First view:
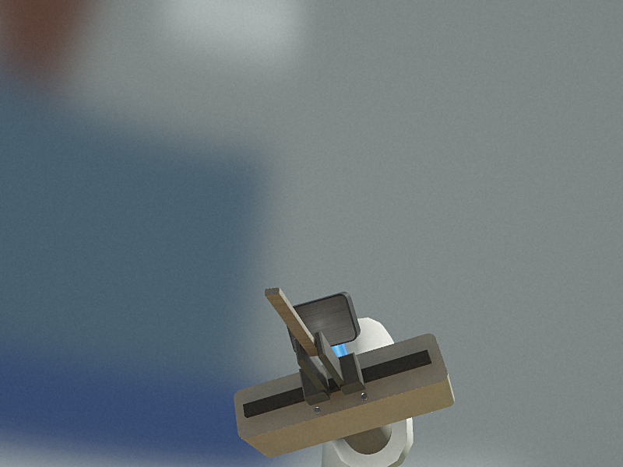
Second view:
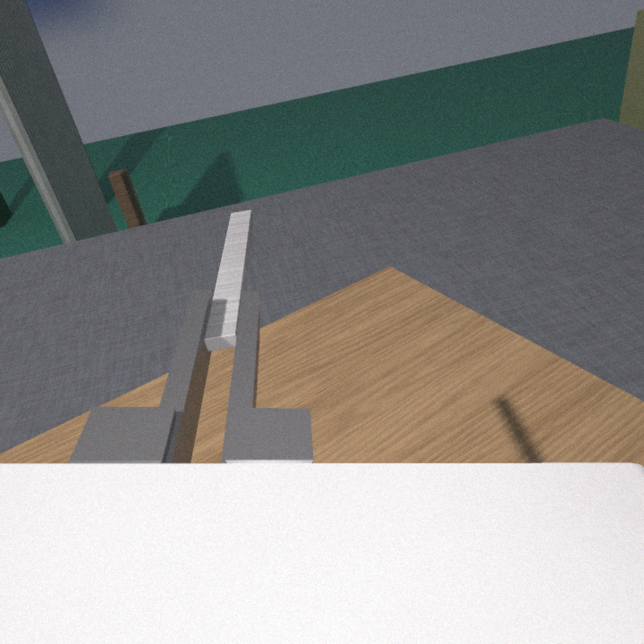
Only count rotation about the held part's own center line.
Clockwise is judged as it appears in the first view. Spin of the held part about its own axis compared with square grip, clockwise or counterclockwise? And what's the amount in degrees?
Clockwise, 13°
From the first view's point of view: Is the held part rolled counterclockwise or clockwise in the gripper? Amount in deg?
Clockwise, 13°
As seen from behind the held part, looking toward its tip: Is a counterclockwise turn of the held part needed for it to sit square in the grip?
No
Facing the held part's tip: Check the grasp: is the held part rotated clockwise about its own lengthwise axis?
Yes
